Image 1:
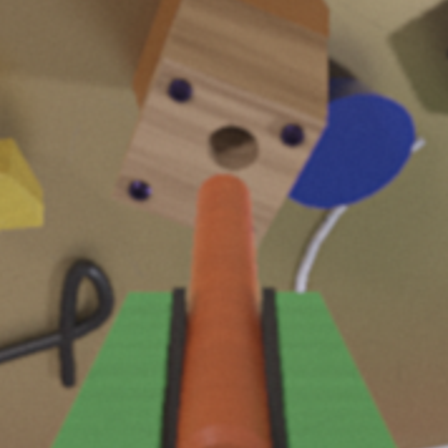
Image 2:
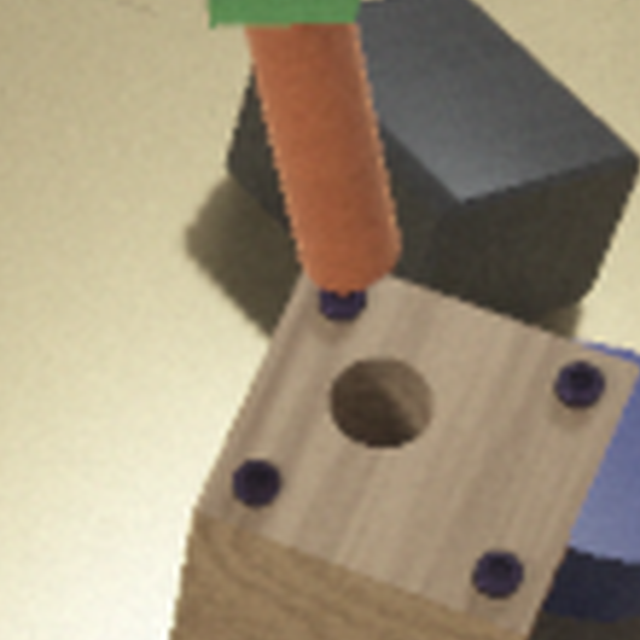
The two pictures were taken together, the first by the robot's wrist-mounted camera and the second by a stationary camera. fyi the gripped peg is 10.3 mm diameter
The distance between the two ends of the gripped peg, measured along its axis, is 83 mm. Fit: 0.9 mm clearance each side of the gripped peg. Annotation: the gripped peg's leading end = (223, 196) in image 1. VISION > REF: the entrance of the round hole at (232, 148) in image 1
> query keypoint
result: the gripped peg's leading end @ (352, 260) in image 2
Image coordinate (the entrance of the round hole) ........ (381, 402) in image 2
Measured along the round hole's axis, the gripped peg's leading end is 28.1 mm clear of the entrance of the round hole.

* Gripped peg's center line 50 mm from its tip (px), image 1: (223, 320)
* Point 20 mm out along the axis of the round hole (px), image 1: (223, 201)
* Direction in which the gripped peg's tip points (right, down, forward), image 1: [0.00, -0.43, 0.90]
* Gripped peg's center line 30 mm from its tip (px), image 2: (309, 72)
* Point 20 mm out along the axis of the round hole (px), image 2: (407, 309)
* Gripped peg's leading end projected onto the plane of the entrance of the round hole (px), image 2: (318, 395)
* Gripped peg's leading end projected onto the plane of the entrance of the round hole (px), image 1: (236, 120)

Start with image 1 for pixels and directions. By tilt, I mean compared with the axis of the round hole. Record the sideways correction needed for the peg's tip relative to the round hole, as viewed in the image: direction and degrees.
Right, 3.3°

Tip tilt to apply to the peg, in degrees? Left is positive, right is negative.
-3.3°

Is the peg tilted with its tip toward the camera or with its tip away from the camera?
It's tilted 15.9° with its tip away from the camera.

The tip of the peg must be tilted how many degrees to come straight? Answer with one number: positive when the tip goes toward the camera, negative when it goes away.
+15.9°

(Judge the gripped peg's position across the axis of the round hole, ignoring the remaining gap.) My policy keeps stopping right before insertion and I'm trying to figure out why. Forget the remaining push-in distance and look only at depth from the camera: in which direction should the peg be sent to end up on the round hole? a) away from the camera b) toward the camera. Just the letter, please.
a
